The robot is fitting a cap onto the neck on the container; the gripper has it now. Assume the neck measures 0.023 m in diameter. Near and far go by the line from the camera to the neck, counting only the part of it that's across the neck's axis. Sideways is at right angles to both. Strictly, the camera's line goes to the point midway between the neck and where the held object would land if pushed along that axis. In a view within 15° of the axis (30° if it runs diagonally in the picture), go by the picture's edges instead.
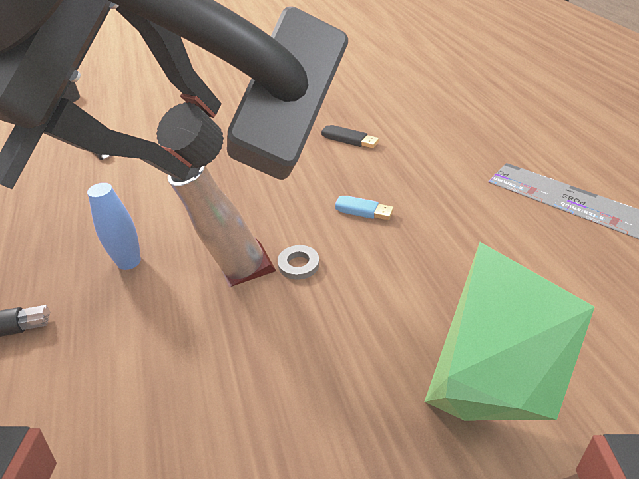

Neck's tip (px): [185, 171]
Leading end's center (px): [201, 144]
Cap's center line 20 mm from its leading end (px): [180, 127]
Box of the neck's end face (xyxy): [168, 158, 203, 184]
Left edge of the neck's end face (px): [168, 180]
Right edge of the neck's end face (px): [202, 161]
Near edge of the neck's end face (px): [191, 180]
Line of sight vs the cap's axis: 45°
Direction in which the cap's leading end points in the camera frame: [0.35, 0.31, 0.88]
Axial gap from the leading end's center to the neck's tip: 10 mm
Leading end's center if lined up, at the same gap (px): [177, 157]
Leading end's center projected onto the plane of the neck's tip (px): [209, 158]
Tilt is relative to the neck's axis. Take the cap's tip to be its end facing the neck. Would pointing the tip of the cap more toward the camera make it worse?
No
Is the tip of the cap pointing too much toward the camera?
No
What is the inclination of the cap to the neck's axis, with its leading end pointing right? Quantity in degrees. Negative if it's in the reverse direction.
15
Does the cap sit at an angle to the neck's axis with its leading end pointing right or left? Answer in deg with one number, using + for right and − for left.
15
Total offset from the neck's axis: 15 mm
